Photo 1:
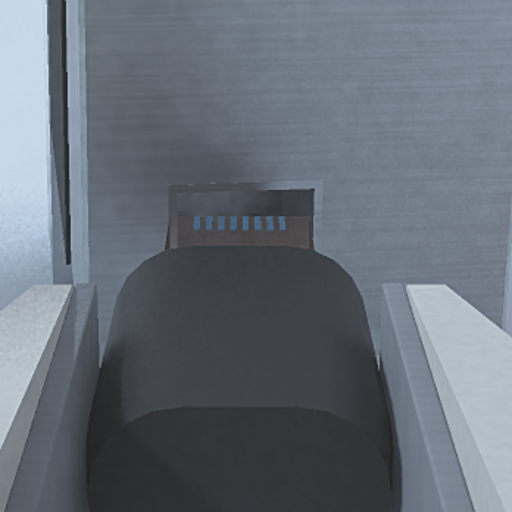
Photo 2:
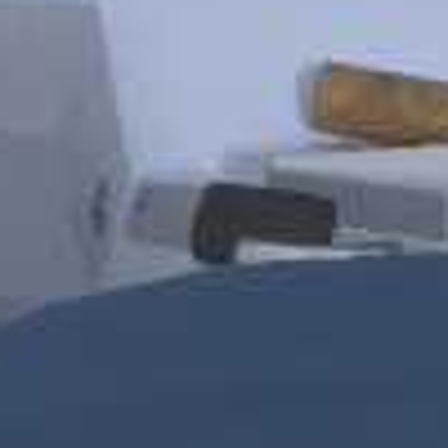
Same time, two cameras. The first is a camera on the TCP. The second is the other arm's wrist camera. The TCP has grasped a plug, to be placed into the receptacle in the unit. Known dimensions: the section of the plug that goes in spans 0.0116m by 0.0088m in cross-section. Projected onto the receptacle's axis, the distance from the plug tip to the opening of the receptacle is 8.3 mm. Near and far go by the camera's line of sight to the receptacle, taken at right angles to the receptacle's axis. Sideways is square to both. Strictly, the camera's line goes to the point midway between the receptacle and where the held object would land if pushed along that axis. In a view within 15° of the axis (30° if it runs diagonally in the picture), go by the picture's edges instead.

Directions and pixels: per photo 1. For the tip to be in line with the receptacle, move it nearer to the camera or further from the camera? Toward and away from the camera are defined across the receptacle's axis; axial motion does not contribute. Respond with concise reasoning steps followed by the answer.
Photo 1: tip at (239, 252), receptacle at (245, 229)
Photo 2: tip at (135, 210), receptacle at (99, 206)
Let g be the gap along the axis, d the offset away from photo 1's camera, and s the offset to the right in photo 1
s ≈ -1.3 mm
In photo 1 it looks 1.5 mm out along the axis: 0.37 g + 0.93 d + 0.01 s = 1.5
In photo 2 it looks 7.5 mm out along the axis: 0.97 g + 0.24 d + 0.08 s = 7.5
Solving: g = 8.2 mm, d = -1.7 mm
Answer: Further

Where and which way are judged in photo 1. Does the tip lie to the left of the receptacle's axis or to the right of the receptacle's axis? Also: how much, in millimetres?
1.3 mm left

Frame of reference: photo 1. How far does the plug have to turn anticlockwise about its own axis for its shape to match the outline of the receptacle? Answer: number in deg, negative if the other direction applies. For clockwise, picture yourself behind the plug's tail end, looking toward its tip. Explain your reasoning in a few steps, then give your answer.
Across its tip, its midline runs from (170, 252) to (308, 252)
Matched to the receptacle, that would run from (170, 251) to (308, 253)
So it's rolled about 1° anticlockwise
Answer: -1

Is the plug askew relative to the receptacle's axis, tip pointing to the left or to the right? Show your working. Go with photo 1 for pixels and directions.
Tip at (239, 252)
30 mm back along its center line: (239, 411)
If it were straight, that would be at (312, 415)
The difference has a component of 64.6 px to the left
At about 15.73 px/mm, that's 64.6 / 15.73 = 4.1 mm
Its tail end leans asin(4.1 / 30) = 8° that way, so its tip points to the right
Answer: Right

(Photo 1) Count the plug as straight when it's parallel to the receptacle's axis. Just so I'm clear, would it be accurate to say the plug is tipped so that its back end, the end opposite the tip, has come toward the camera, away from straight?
Yes

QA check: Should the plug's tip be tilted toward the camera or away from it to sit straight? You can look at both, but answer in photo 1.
The tip should be tilted 4° toward the camera.
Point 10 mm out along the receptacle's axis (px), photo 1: (265, 269)
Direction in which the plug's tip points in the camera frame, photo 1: [0.00, -0.27, 0.96]
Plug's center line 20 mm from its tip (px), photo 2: (226, 224)
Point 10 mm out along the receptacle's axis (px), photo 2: (145, 207)
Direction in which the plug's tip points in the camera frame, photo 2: [-0.98, -0.14, 0.12]
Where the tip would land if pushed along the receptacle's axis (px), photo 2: (96, 209)
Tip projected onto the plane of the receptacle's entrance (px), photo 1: (225, 220)

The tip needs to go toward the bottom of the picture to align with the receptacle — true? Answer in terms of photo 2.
No
